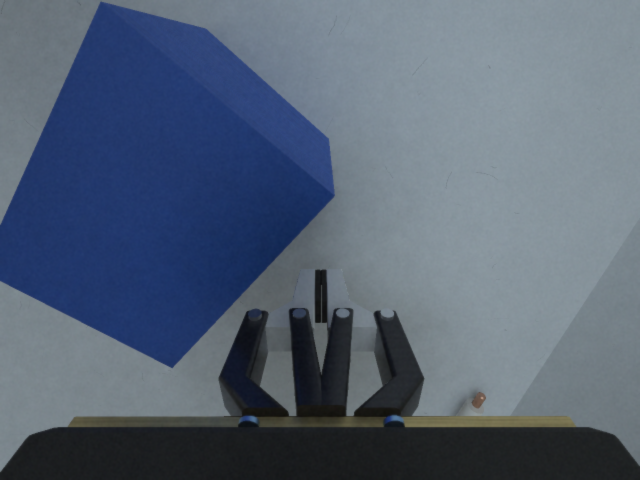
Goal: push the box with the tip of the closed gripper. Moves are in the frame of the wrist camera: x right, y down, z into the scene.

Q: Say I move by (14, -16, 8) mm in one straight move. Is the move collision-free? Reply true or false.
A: true
